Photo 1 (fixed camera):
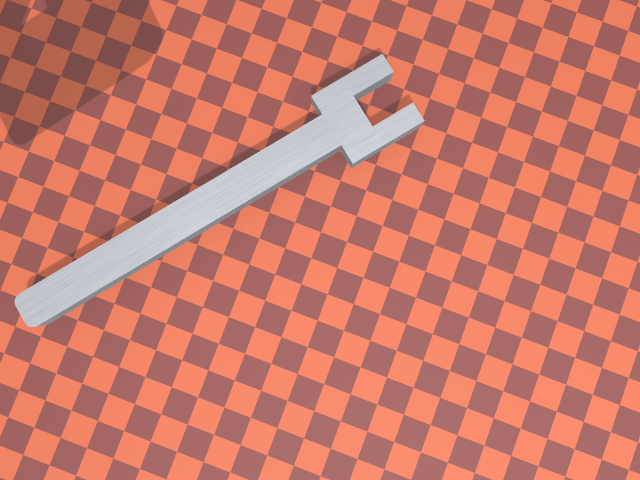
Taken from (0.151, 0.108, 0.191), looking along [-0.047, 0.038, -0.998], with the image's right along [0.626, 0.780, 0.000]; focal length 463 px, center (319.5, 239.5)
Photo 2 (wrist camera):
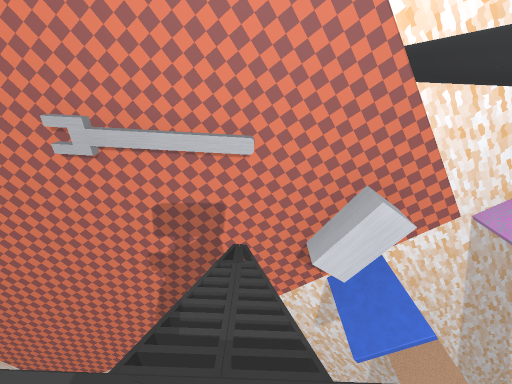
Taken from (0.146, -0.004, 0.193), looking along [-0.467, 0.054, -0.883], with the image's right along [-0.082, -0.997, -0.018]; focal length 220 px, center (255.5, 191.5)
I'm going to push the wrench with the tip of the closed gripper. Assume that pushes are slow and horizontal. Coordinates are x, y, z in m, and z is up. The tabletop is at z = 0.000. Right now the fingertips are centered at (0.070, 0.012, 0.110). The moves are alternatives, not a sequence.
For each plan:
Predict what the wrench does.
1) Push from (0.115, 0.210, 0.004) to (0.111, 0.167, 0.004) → It slides along with almost no turn.
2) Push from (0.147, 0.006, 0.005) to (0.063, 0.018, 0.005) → It slides, and turns clockwise by about 20° (seen from above).
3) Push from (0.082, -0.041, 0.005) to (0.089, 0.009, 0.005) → It slides along with almost no turn.
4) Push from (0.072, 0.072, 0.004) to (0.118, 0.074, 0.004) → It slides, and turns counterclockwise by about 20° (seen from above).
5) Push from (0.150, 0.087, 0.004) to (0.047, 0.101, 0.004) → It slides, and turns clockwise by about 40° (seen from above).
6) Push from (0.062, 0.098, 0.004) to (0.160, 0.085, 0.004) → It slides, and turns counterclockwise by about 35° (seen from above).
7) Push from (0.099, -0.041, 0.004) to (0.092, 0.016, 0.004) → It slides along with almost no turn.
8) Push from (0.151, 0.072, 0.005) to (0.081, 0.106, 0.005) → It slides, and turns clockwise by about 15° (seen from above).
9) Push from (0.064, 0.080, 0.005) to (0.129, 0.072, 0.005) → It slides, and turns counterclockwise by about 25° (seen from above).
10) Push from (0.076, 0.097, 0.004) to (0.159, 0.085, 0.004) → It slides, and turns counterclockwise by about 35° (seen from above).
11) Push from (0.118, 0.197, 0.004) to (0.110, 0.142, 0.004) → It slides along with almost no turn.
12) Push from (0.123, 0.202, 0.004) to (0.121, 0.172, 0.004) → It slides along with almost no turn.
